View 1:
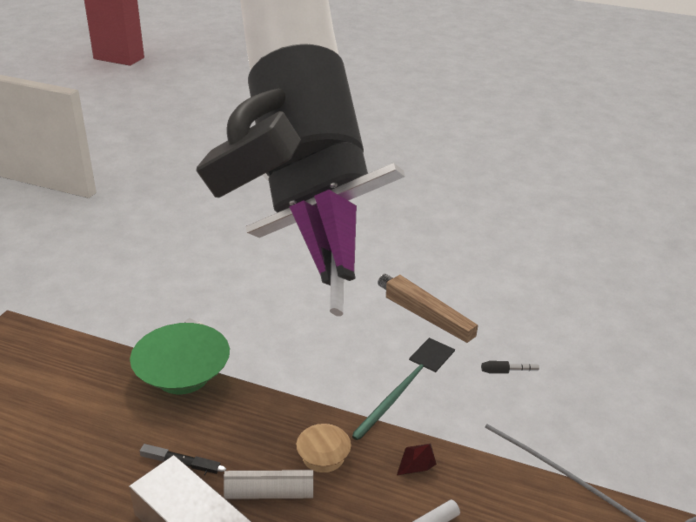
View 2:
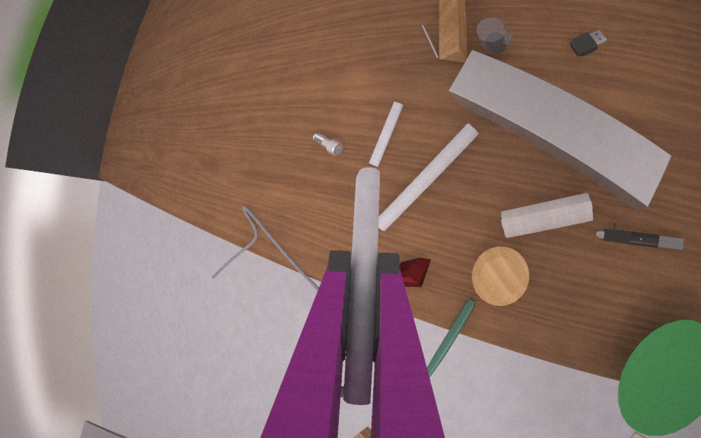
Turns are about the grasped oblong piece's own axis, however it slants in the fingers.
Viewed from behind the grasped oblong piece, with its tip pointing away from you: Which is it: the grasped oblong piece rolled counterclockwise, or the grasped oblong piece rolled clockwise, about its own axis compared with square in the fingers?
clockwise
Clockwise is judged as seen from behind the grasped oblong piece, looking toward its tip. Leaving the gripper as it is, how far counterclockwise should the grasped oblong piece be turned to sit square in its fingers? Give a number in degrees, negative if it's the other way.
14
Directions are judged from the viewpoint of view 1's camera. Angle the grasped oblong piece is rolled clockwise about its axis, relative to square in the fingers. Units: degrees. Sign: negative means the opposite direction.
-14
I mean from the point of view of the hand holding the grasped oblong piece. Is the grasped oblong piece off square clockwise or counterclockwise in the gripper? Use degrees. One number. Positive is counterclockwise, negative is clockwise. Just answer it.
-14
